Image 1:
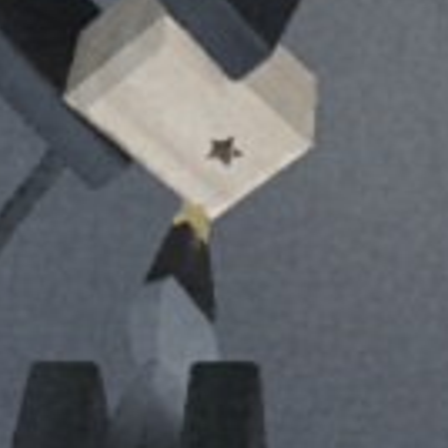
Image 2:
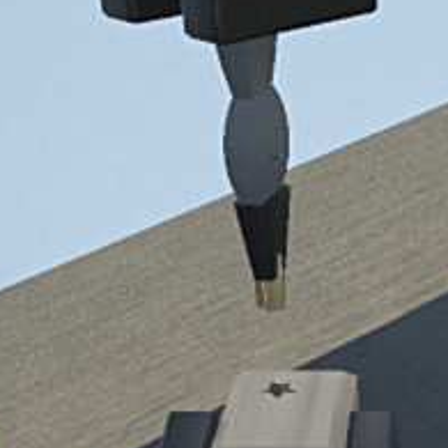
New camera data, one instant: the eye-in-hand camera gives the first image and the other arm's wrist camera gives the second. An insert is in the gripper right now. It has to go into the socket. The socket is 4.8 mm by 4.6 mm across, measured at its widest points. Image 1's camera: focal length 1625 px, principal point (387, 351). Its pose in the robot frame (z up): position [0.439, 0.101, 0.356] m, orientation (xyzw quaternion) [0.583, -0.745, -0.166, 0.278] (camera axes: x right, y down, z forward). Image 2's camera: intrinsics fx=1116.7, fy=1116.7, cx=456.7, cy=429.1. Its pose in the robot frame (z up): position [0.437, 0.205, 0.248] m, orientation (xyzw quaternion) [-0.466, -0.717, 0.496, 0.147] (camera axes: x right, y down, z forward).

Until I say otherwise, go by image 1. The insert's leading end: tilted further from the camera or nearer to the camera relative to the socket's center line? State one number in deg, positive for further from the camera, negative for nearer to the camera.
0

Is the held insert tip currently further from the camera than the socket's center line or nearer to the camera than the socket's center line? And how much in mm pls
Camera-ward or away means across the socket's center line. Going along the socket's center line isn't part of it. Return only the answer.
1.0 mm nearer

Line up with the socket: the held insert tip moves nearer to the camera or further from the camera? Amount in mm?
1.0 mm further

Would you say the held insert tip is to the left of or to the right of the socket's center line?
Left

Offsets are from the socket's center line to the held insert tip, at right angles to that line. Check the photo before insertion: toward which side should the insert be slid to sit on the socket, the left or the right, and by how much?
The right, 2.5 mm

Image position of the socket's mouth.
(223, 151)

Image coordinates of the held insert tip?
(192, 212)

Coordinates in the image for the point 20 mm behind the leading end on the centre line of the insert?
(175, 336)

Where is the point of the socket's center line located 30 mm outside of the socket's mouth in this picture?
(201, 324)

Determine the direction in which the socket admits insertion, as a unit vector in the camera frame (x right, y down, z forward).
[0.00, -0.69, 0.73]

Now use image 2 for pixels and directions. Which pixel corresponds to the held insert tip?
(273, 307)

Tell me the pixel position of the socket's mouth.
(279, 389)

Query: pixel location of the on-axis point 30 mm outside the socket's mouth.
(258, 172)

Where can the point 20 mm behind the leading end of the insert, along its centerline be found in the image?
(258, 151)

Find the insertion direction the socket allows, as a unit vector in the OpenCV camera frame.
[0.00, 0.85, 0.53]

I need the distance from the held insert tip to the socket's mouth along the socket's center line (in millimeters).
13.4

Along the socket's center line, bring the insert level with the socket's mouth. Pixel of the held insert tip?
(282, 399)

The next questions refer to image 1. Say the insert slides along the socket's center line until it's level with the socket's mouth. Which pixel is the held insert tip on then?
(203, 140)
